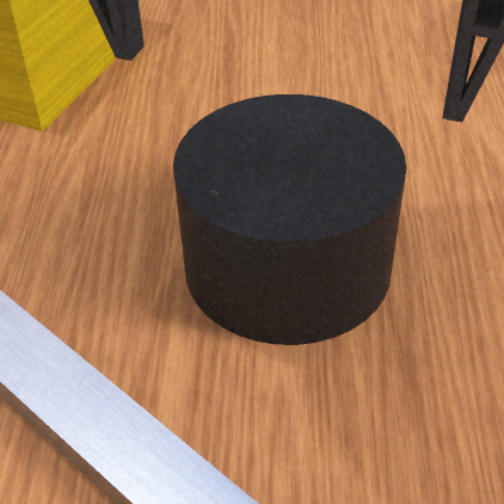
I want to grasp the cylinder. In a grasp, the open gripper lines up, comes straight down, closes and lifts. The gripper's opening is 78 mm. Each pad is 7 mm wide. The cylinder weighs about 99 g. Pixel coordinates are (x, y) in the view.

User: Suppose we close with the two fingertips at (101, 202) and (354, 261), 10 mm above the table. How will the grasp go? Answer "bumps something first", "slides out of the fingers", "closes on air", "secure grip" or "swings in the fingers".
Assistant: bumps something first
